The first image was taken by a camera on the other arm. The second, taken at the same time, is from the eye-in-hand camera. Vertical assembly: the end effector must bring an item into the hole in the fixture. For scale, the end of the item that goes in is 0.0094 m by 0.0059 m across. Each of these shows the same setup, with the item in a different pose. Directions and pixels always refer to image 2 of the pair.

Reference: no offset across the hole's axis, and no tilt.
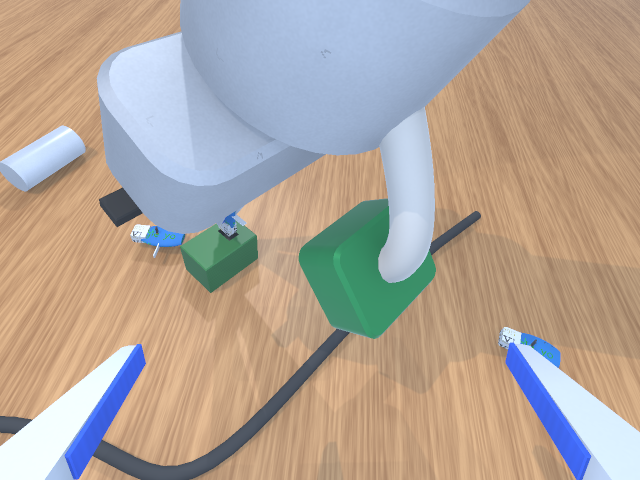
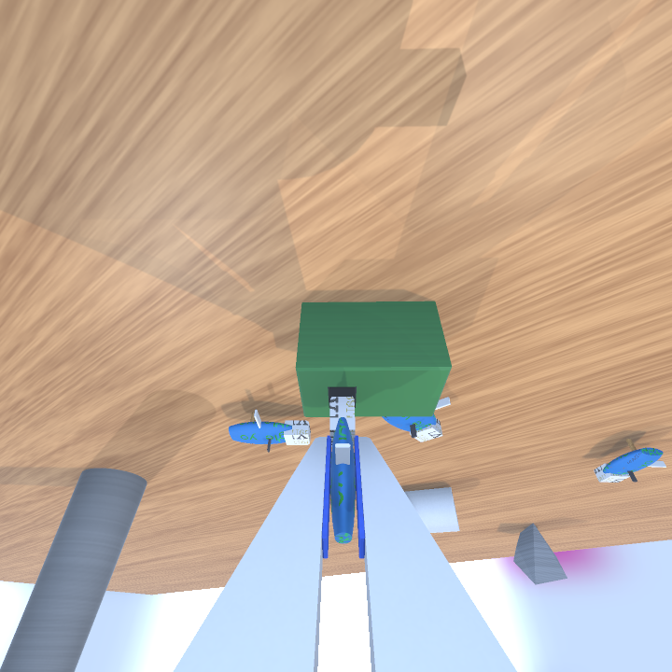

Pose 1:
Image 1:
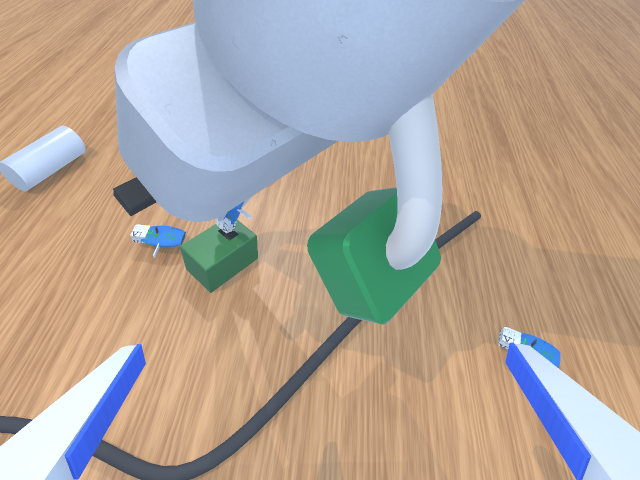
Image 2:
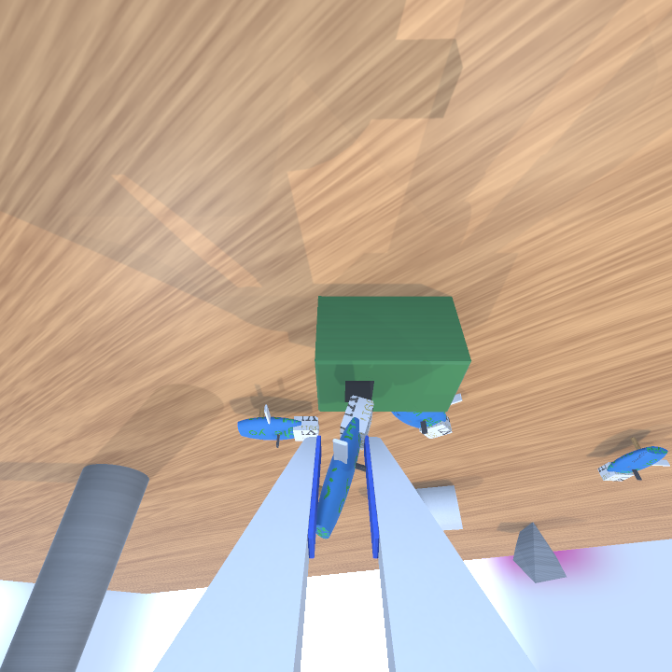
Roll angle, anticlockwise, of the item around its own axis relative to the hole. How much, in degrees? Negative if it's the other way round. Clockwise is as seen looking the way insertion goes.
1
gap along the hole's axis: 3.5 mm

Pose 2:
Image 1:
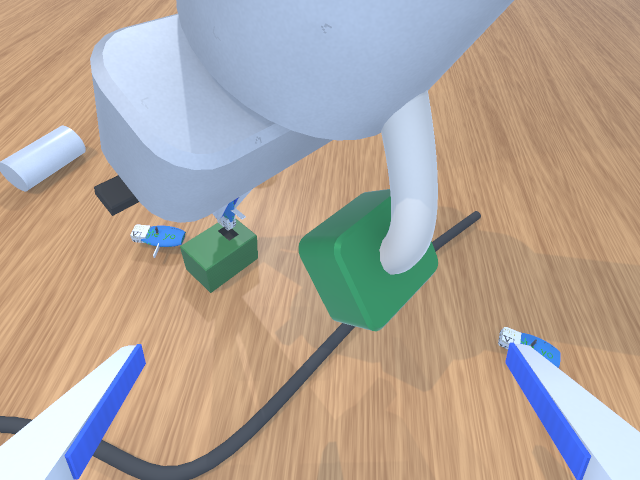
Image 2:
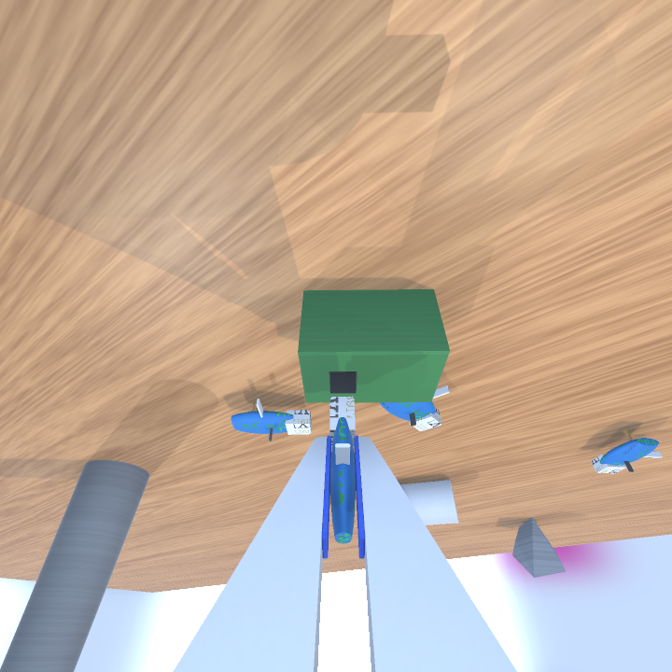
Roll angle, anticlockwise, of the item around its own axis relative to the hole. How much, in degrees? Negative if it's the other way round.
0
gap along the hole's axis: 6.3 mm
